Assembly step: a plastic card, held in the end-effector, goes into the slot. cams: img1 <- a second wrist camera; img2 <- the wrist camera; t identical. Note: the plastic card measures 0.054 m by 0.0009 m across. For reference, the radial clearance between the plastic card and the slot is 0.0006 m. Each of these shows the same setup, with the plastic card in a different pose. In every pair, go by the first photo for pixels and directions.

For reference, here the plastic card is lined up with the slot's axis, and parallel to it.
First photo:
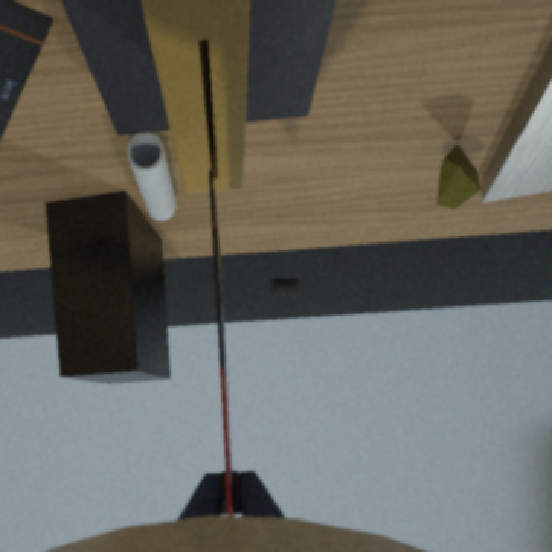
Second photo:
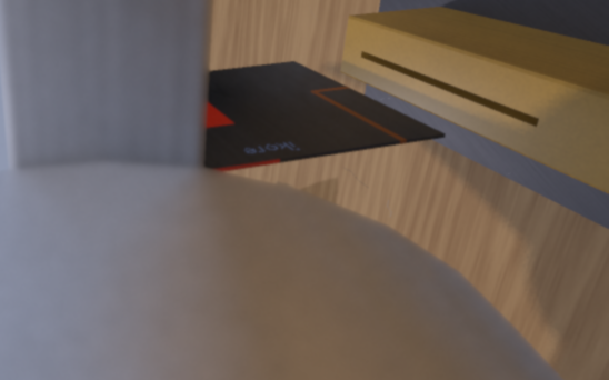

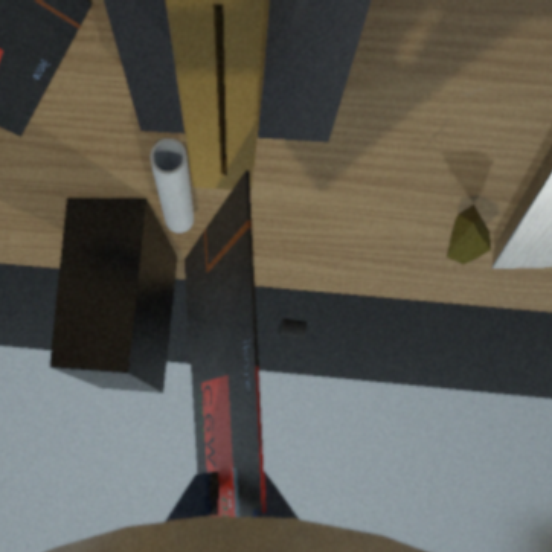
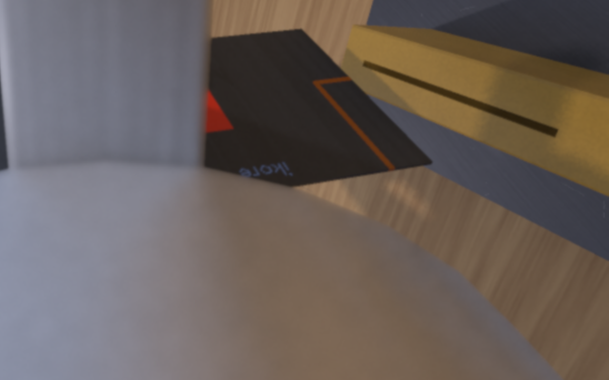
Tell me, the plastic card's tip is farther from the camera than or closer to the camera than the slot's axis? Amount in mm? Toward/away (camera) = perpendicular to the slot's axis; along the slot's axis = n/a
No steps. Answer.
Farther, 3 mm

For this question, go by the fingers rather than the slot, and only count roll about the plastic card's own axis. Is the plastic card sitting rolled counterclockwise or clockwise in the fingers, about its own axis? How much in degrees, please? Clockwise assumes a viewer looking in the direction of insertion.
Clockwise, 19°

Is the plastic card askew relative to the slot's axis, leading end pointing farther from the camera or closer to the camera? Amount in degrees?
Closer, 5°

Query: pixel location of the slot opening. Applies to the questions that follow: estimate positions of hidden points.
x=221, y=109

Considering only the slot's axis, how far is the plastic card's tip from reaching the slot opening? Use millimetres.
27 mm

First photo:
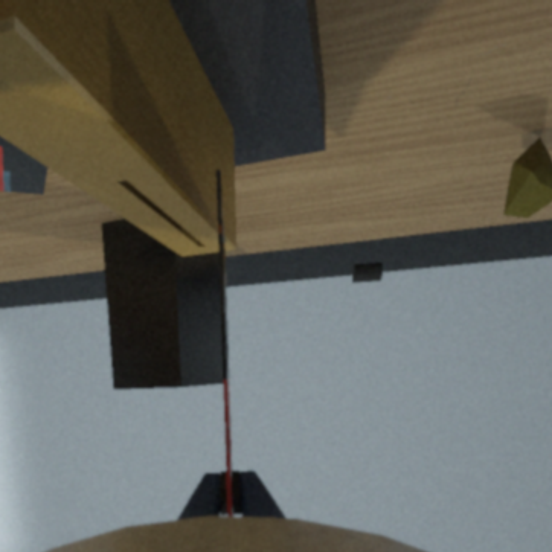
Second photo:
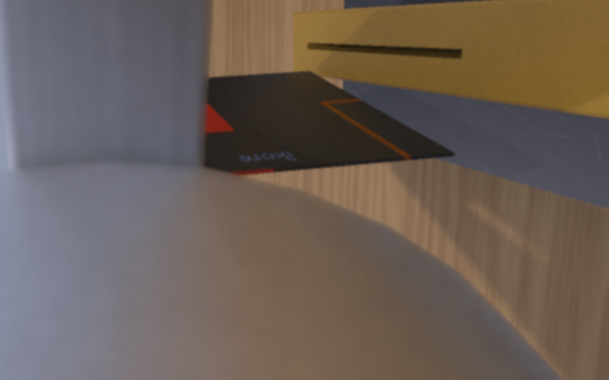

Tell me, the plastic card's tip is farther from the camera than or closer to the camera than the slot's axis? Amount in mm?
Closer, 6 mm

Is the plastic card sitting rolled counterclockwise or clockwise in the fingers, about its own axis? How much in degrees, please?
0°

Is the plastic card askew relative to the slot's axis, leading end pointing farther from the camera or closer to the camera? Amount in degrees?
0°

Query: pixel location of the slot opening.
x=170, y=221

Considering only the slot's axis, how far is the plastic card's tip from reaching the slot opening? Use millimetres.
1 mm

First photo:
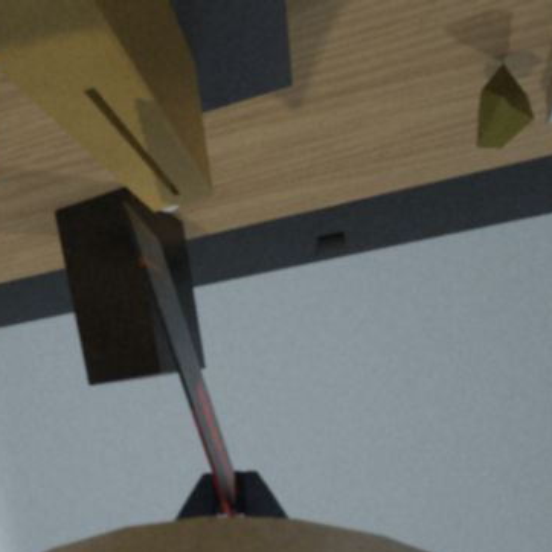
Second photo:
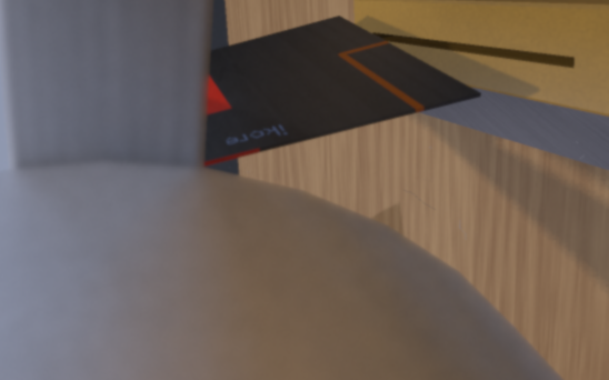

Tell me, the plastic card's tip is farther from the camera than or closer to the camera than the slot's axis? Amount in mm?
Closer, 1 mm

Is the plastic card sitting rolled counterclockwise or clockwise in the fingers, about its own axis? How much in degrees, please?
Clockwise, 2°

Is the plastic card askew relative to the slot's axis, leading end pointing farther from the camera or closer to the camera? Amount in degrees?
Closer, 7°

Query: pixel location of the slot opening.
x=143, y=154

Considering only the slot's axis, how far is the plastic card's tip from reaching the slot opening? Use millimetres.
15 mm

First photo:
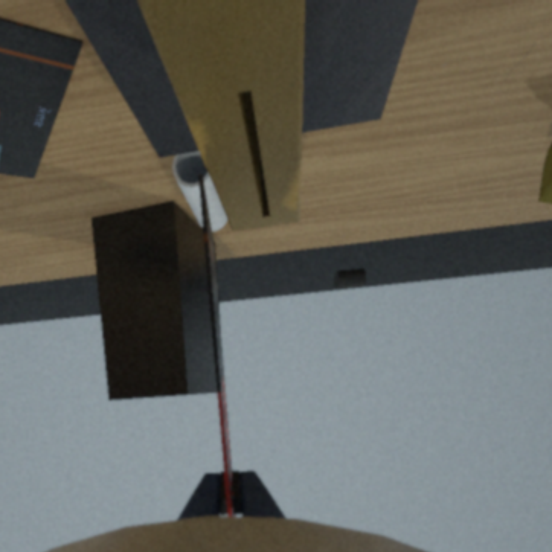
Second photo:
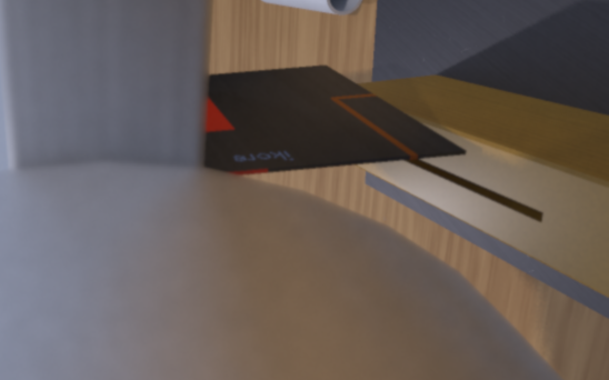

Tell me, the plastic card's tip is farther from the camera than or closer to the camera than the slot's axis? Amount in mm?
Farther, 11 mm

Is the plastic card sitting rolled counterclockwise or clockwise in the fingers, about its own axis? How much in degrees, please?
0°

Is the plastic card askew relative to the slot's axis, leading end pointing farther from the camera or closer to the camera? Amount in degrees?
Closer, 6°

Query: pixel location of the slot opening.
x=258, y=171

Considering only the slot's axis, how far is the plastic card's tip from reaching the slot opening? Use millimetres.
3 mm

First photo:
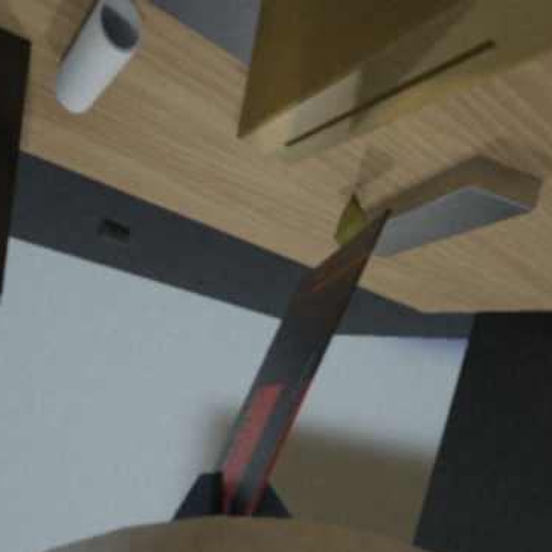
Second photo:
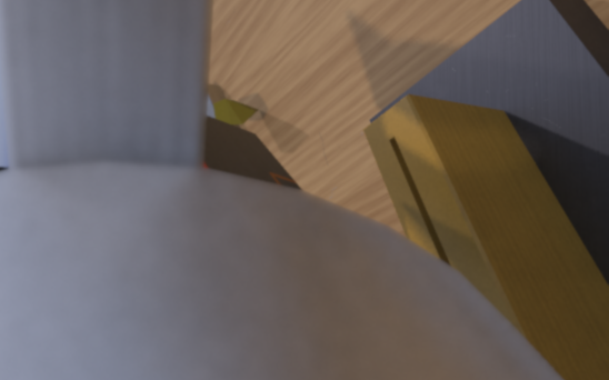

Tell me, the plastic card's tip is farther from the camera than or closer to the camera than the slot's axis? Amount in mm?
Farther, 21 mm

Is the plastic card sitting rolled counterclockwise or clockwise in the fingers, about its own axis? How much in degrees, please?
Clockwise, 14°

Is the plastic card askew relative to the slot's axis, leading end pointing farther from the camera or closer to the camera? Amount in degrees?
Farther, 11°

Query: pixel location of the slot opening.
x=366, y=105

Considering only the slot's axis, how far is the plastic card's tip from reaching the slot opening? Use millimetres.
25 mm
